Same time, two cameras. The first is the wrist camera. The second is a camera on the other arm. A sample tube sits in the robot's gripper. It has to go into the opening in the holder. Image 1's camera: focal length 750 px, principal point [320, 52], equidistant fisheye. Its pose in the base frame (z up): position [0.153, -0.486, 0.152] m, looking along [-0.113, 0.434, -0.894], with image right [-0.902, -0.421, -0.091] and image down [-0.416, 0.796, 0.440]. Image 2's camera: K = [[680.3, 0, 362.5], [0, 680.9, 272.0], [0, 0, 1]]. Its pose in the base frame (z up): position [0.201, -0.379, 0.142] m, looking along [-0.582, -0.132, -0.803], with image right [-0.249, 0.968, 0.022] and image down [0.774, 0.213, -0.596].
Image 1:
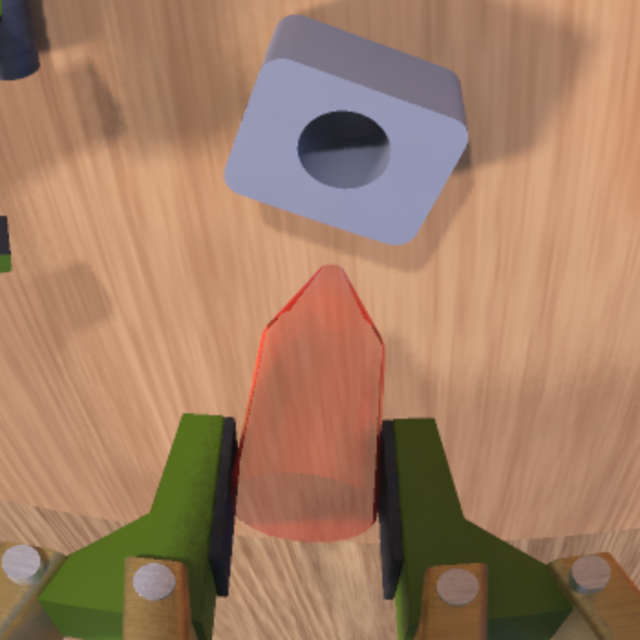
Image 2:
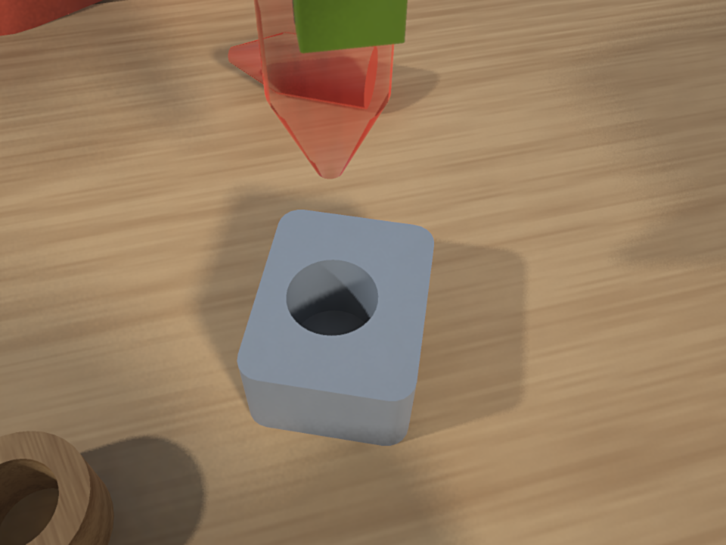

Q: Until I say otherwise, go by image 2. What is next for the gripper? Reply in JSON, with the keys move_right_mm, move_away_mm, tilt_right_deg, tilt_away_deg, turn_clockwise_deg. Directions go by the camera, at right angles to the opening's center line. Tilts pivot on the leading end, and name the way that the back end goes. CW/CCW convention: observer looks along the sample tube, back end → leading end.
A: {"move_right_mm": -0.1, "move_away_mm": -0.3, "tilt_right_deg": 0, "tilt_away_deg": 0, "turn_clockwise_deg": 0}
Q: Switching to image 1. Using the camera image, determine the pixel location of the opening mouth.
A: [344, 151]
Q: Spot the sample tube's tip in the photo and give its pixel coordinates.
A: [331, 274]
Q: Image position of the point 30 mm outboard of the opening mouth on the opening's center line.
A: [333, 245]
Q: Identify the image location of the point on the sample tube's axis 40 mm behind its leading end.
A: [306, 476]
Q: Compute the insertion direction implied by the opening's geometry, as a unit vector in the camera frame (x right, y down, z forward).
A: [0.09, -0.44, 0.89]
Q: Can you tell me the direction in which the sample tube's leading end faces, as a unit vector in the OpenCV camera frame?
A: [0.09, -0.44, 0.89]
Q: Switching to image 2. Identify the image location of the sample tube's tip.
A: [329, 169]
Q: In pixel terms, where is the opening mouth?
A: [332, 296]
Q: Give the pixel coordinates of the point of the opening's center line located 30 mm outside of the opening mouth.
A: [329, 200]
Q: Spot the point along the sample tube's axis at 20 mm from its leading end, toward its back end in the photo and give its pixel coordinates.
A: [327, 70]
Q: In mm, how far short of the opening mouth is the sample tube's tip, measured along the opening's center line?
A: 37.4 mm
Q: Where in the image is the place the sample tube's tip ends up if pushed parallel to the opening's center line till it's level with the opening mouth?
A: [332, 294]
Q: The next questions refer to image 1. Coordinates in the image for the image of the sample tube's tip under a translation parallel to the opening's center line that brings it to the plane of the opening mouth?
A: [345, 151]
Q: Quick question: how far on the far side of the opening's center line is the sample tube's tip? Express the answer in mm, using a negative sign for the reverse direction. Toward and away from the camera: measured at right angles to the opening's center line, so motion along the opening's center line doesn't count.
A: 0.2
